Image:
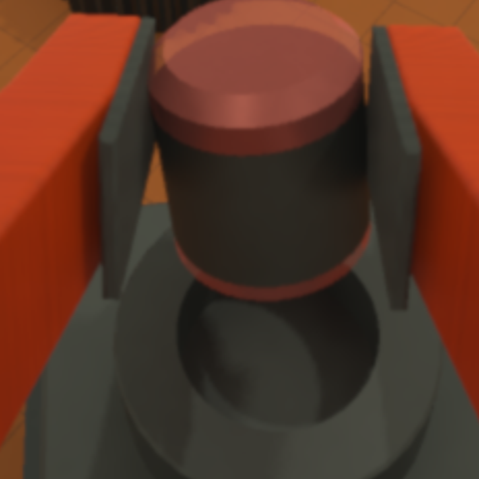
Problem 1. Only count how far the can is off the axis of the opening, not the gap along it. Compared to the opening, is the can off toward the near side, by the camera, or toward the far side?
Toward the far side, 5 mm.
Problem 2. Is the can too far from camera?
Yes
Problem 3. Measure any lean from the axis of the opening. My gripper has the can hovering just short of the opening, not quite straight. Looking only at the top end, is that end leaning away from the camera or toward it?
Away from the camera.
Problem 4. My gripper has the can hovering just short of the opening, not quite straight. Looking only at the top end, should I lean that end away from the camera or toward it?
Toward the camera.
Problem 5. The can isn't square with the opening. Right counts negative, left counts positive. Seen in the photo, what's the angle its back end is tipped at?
5.1°
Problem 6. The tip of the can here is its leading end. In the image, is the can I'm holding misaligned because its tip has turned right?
Yes
